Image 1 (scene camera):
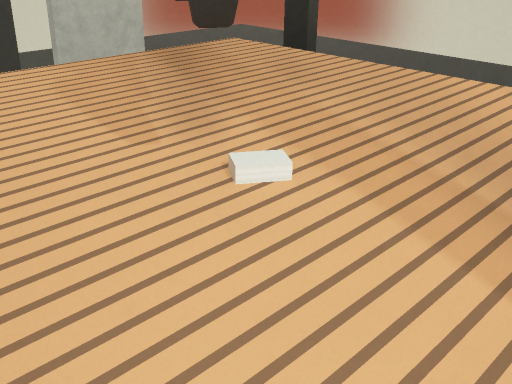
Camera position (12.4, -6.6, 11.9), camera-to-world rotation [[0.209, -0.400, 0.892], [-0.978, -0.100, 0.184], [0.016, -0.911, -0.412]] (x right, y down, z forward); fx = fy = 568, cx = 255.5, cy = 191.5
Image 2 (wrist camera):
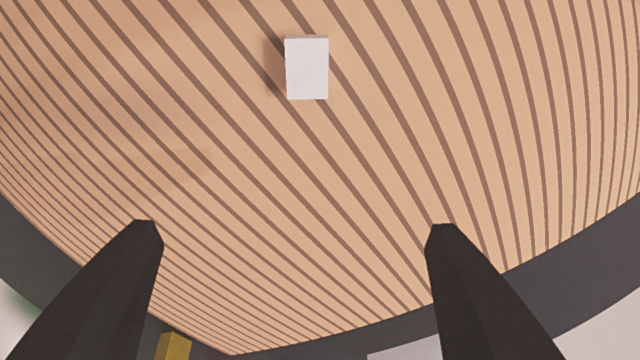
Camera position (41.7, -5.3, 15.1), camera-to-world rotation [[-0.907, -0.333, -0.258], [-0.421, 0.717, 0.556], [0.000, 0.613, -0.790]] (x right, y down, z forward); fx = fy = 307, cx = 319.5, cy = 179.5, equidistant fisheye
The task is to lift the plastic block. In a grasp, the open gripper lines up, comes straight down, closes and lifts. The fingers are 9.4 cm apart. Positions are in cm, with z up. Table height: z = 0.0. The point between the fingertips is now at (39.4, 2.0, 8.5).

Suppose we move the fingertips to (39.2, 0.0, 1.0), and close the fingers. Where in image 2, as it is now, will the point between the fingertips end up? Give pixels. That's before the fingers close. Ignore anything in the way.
(319, 96)

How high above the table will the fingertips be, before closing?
1.0 cm

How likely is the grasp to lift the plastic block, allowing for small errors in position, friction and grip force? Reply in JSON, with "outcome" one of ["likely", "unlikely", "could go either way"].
{"outcome": "could go either way"}
